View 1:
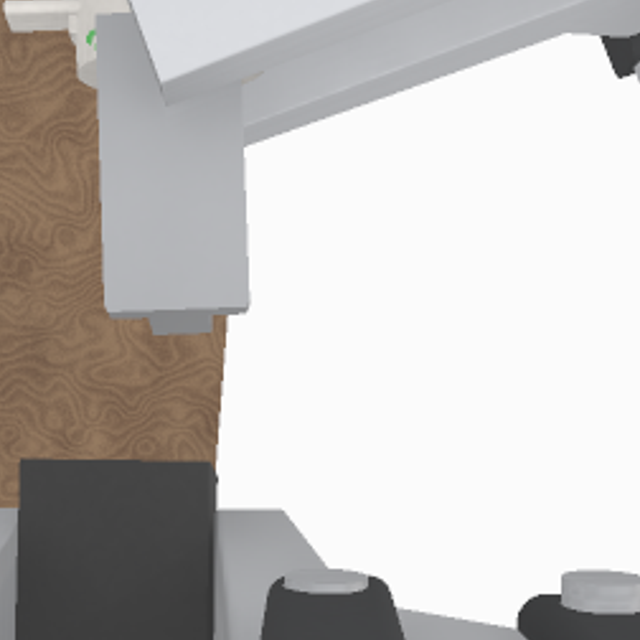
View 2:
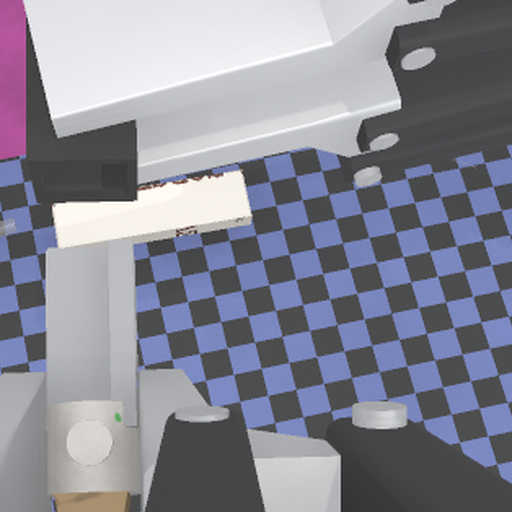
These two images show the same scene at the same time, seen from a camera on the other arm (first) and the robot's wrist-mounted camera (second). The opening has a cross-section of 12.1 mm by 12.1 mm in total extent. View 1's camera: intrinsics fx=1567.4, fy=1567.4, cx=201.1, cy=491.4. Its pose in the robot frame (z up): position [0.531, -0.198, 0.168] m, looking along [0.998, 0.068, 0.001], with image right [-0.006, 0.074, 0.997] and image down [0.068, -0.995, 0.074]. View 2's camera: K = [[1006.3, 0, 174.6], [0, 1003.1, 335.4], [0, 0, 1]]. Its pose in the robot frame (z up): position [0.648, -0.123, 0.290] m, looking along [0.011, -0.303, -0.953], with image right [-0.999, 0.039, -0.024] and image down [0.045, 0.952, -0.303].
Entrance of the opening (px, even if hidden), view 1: x=124, y=467
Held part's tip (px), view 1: x=179, y=322
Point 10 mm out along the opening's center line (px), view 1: x=126, y=348
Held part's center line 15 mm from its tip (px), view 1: x=173, y=144
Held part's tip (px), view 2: x=90, y=252
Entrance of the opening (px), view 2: x=84, y=182
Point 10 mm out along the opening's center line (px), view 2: x=86, y=248
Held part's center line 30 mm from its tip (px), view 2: x=94, y=476
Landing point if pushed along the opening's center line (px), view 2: x=89, y=169
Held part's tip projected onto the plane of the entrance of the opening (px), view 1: x=176, y=467
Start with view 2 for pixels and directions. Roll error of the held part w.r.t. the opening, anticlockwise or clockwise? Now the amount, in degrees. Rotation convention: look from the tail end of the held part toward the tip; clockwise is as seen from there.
Anticlockwise, 2°
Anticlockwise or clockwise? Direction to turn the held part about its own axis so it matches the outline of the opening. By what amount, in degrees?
Clockwise, 2°
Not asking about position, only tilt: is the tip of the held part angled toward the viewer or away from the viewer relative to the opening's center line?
Toward
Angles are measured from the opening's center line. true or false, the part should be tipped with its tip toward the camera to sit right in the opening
false
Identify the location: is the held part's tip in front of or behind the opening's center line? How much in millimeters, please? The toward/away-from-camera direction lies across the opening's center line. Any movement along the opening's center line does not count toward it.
In front, 4.5 mm
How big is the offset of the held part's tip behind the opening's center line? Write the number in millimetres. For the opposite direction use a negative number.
-4.5
